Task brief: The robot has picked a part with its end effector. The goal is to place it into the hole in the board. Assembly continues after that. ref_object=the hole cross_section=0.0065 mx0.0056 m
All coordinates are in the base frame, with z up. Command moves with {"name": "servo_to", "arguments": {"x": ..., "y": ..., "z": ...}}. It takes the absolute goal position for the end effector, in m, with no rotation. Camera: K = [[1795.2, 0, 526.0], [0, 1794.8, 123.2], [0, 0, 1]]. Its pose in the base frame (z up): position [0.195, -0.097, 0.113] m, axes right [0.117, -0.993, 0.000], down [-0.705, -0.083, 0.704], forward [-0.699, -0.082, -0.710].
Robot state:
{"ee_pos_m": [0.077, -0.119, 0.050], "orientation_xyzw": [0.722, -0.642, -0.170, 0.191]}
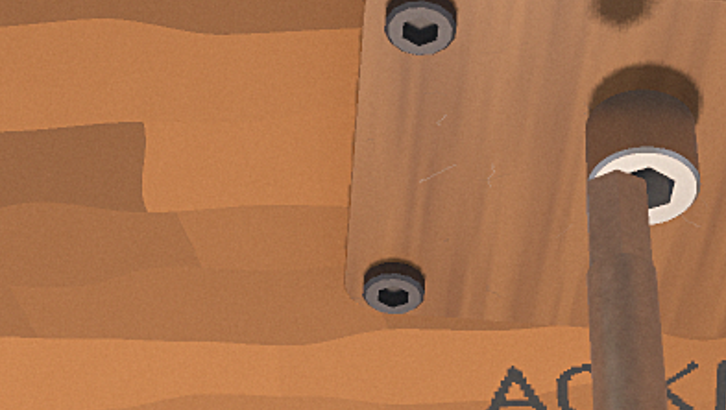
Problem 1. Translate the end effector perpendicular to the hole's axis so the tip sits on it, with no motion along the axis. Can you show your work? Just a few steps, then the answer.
Now at [0.077, -0.119, 0.050]
Move by [-0.008, -0.004, 0.000]
x: 0.077 - 0.008 = 0.069
y: -0.119 - 0.004 = -0.123
z: 0.050 + 0.000 = 0.050
Final answer: {"name": "servo_to", "arguments": {"x": 0.069, "y": -0.123, "z": 0.050}}
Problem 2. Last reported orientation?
[0.722, -0.642, -0.170, 0.191]
